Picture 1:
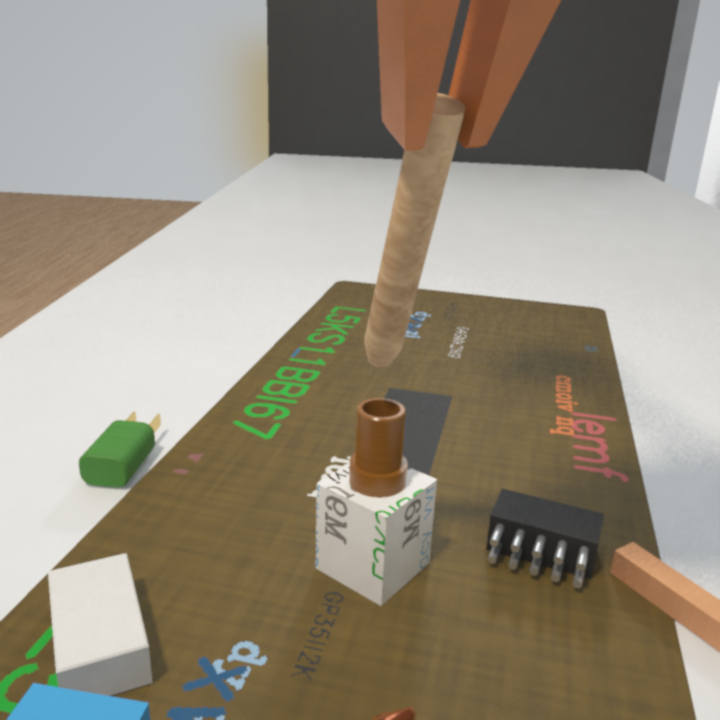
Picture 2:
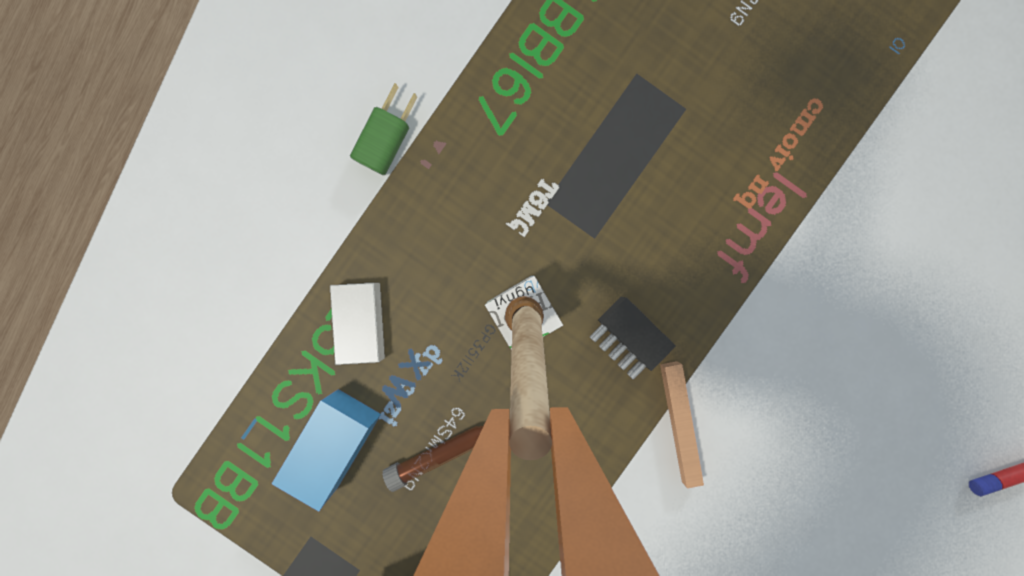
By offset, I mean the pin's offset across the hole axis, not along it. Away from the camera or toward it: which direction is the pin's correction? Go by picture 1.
Toward the camera.
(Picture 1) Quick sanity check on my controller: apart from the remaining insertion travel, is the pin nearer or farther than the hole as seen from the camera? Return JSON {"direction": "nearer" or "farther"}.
{"direction": "farther"}
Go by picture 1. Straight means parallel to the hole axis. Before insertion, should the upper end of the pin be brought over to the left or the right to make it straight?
left
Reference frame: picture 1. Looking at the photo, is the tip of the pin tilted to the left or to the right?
To the left.
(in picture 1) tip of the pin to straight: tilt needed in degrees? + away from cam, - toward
-20°
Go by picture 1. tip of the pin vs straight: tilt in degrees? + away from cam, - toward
+20°
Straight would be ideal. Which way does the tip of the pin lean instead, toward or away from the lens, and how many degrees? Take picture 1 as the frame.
Away from the lens, 20°
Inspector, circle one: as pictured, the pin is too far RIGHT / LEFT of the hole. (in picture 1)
Left
